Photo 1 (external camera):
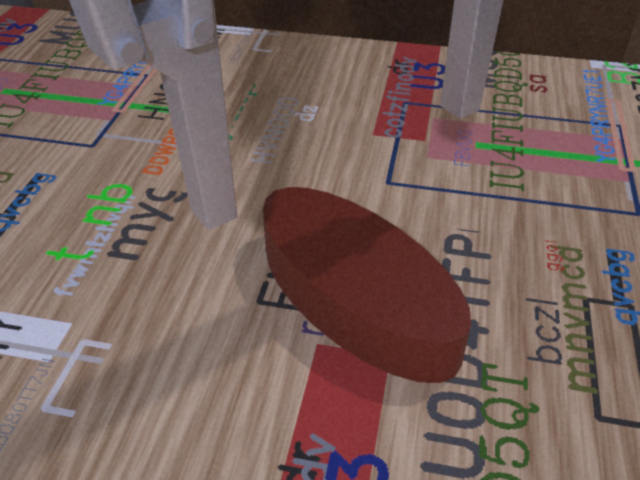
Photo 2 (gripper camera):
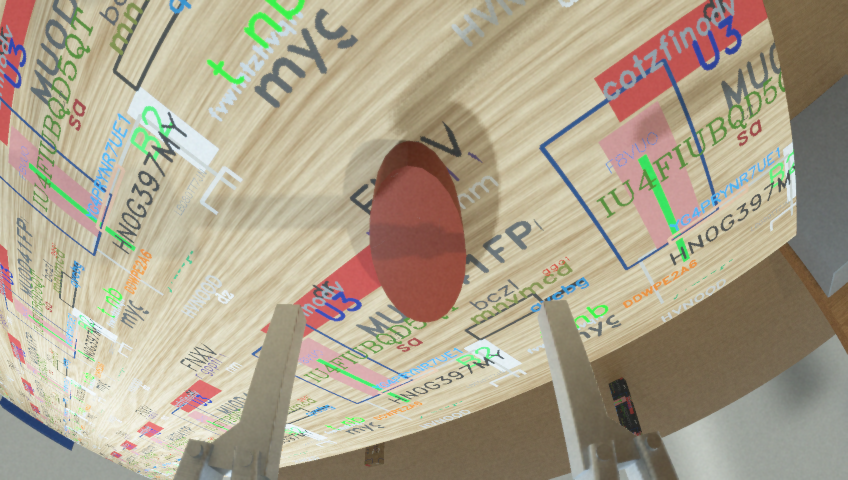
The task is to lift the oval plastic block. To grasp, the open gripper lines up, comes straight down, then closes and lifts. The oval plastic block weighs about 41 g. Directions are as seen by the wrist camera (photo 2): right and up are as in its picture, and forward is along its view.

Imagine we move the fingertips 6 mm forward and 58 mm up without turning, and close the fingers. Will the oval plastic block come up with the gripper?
No
